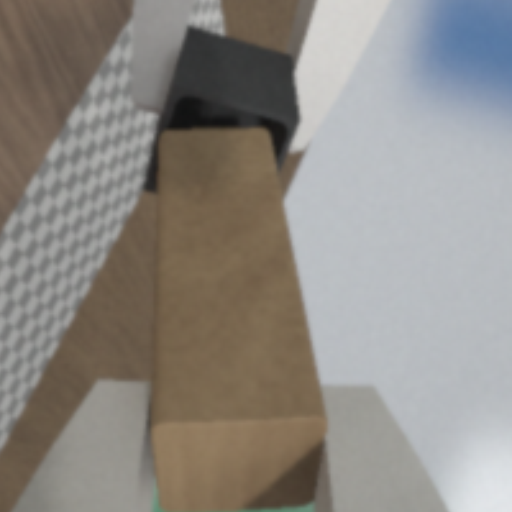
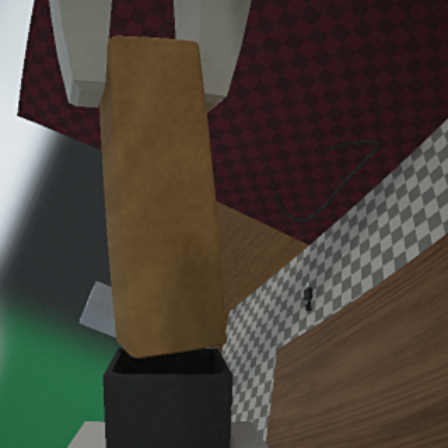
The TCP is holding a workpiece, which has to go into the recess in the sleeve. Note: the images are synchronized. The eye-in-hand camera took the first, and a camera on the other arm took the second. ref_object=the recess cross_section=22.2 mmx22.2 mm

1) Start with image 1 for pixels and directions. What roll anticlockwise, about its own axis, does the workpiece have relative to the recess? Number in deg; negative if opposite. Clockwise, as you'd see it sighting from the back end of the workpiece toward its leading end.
17
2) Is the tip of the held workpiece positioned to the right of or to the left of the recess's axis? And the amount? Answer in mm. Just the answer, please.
Left, 0.6 mm
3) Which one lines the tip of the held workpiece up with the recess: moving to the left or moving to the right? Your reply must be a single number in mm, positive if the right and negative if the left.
0.6
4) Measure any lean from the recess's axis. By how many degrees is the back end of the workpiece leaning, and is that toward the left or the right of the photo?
5°, toward the right.
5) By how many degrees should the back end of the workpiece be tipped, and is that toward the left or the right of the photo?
5°, toward the left.
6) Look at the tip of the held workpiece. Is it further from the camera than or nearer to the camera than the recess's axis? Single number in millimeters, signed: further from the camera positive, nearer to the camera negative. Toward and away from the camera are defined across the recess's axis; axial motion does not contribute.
1.9
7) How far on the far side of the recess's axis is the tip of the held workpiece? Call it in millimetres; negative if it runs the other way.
1.9
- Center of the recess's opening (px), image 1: [218, 156]
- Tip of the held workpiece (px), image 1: [214, 174]
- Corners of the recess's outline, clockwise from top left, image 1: [178, 92], [292, 124], [255, 215], [149, 187]
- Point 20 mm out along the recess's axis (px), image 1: [215, 218]
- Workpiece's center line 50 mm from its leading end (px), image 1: [230, 375]
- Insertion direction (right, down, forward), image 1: [0.02, -0.43, 0.90]
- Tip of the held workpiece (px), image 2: [168, 343]
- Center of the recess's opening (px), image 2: [167, 360]
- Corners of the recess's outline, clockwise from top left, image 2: [122, 349], [213, 349], [225, 373], [110, 373]
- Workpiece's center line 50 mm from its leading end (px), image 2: [150, 120]
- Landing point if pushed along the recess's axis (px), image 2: [168, 358]
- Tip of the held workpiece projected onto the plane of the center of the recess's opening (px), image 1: [215, 164]
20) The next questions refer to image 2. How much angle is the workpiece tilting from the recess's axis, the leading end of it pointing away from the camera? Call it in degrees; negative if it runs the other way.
0
